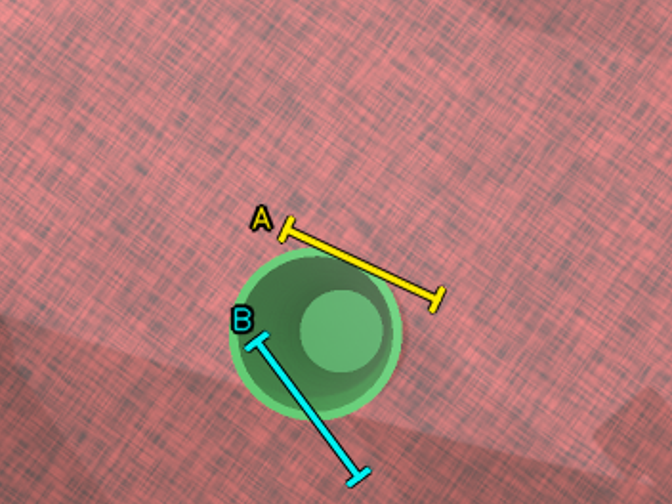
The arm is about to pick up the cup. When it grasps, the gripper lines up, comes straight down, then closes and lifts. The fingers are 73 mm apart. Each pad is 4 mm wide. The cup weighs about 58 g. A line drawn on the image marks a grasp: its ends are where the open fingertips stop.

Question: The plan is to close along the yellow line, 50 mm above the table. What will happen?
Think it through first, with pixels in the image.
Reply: Open fingertips: (286, 229) and (437, 299)
Way in: clear.
The fingers overlap it by 47 mm from their tips.
They meet a corner or a slope.
That's too steep for friction to hold.
Answer: It slips out as the fingers close.
